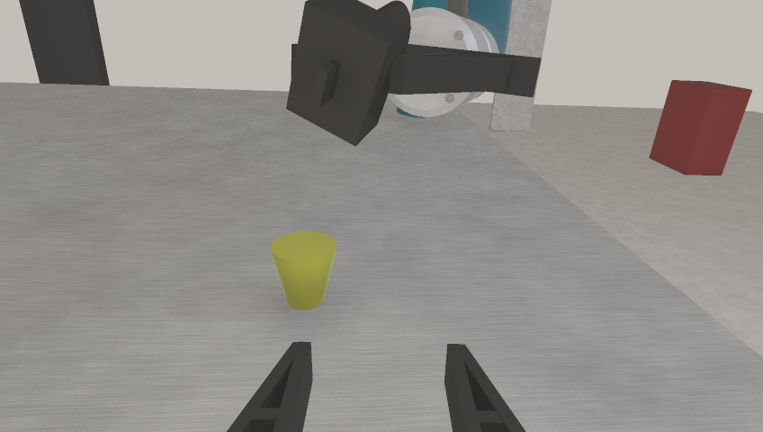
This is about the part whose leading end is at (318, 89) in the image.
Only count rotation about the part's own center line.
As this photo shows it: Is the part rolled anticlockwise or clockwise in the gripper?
Clockwise
